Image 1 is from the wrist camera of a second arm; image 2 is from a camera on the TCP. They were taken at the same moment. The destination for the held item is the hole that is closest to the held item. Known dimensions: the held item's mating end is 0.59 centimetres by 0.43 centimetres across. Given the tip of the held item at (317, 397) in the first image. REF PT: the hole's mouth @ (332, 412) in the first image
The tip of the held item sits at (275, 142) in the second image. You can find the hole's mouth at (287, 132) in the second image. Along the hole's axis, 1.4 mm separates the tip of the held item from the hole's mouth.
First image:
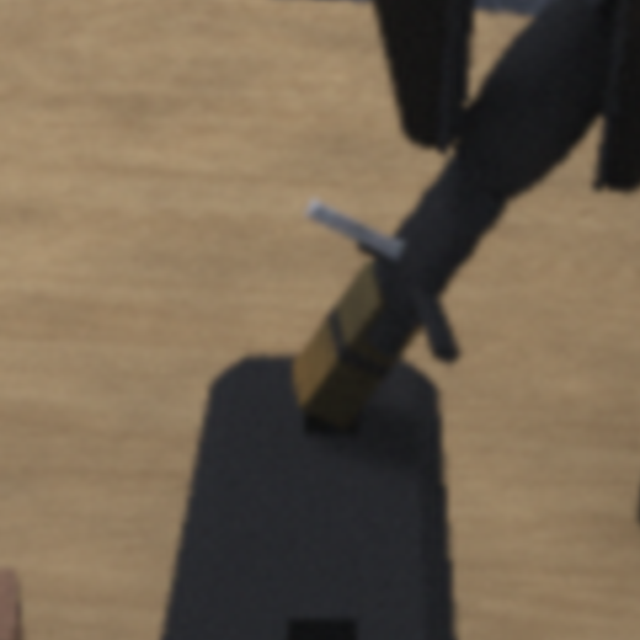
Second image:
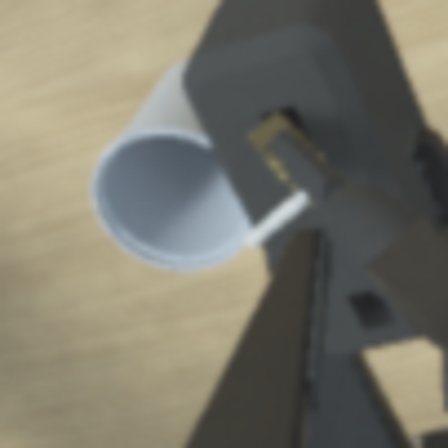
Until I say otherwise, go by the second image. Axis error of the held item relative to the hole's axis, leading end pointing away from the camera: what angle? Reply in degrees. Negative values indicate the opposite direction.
22
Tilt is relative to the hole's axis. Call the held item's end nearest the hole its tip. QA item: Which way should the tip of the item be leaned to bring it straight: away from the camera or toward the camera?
The tip should be leaned 22° toward the camera.
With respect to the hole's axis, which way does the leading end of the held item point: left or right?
Left
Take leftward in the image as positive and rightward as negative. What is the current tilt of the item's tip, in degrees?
24°
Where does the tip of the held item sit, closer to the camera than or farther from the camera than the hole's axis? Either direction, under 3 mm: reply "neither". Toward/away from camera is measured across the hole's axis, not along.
neither
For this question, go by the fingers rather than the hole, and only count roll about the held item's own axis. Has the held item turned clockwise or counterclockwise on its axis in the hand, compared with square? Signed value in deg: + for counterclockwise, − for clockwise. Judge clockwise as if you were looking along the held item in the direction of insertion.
34
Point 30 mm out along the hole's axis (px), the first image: (338, 50)
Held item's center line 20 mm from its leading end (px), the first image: (462, 202)
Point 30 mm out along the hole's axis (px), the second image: (235, 301)
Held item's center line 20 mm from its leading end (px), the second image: (341, 204)
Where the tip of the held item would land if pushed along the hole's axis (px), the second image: (277, 135)
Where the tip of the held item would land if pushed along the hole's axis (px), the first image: (317, 412)
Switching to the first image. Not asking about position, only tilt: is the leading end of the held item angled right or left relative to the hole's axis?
Left
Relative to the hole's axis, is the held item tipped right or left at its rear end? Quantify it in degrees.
32° right
